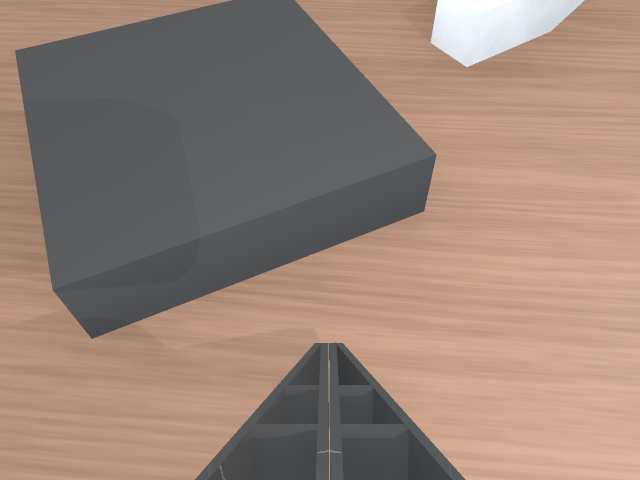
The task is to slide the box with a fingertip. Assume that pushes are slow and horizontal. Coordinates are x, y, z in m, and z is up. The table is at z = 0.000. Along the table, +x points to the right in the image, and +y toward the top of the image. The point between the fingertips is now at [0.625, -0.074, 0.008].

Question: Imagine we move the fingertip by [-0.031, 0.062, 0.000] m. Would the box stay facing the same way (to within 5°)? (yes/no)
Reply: yes
